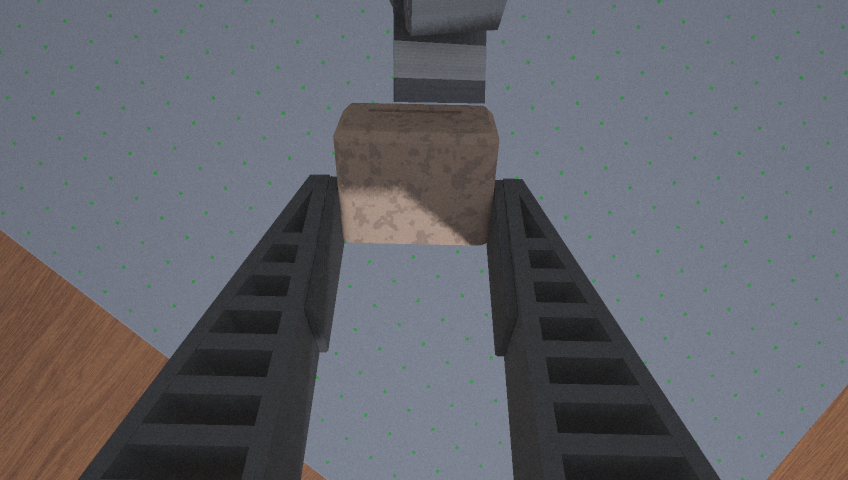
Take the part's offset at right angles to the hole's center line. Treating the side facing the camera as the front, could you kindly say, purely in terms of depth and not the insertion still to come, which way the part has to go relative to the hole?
Toward the back
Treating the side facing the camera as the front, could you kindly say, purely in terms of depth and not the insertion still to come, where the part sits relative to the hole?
In front of it
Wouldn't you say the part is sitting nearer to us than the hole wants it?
Yes
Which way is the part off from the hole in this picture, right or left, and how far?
Right, 4.6 mm
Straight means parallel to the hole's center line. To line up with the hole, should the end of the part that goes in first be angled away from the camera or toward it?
away
